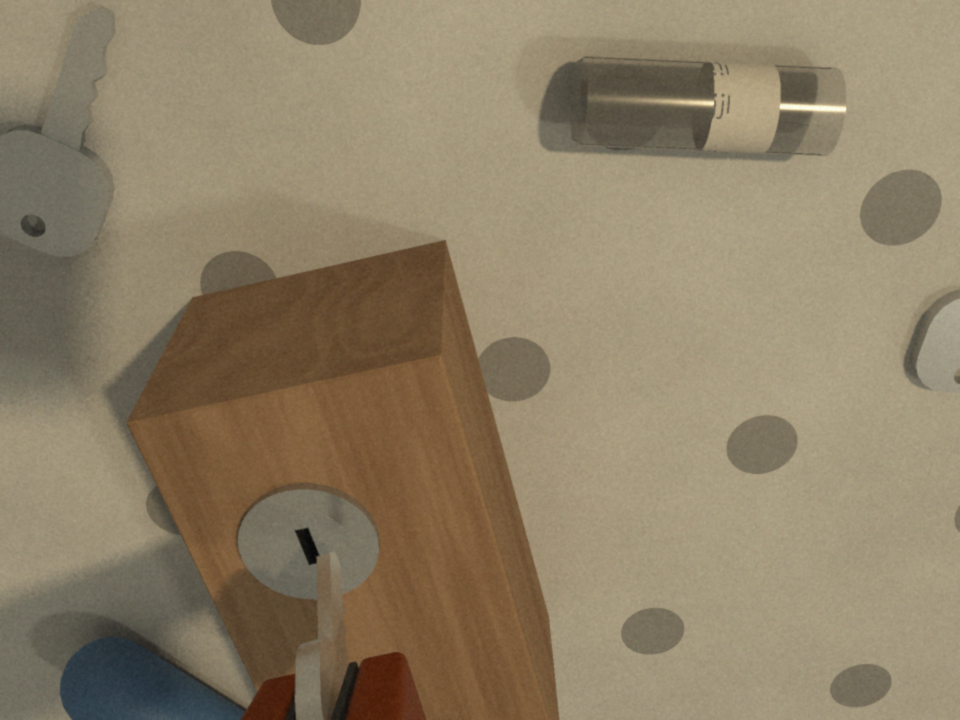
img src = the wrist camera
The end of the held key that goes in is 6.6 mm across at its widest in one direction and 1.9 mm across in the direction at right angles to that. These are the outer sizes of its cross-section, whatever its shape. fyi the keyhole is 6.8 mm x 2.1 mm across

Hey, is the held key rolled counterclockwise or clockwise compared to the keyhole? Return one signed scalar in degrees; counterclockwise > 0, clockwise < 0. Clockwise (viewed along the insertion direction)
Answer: +2
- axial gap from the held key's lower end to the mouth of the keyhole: 4 mm
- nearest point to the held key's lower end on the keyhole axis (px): [304, 566]

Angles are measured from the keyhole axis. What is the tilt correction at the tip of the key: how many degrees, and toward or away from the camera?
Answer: 3° toward the camera

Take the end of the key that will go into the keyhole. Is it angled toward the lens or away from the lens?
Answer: Away from the lens
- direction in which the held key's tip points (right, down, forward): [-0.15, -0.47, 0.87]

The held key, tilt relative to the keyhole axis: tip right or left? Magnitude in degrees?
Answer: left, 7°

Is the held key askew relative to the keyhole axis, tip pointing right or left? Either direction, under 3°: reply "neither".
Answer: left
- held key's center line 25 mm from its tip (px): [335, 688]
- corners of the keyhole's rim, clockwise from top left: [294, 530], [308, 527], [322, 562], [308, 564]
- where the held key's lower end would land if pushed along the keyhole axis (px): [334, 538]

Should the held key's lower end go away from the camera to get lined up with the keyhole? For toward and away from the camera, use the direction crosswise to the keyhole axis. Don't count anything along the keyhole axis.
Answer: yes
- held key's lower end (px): [330, 558]
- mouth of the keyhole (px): [308, 546]
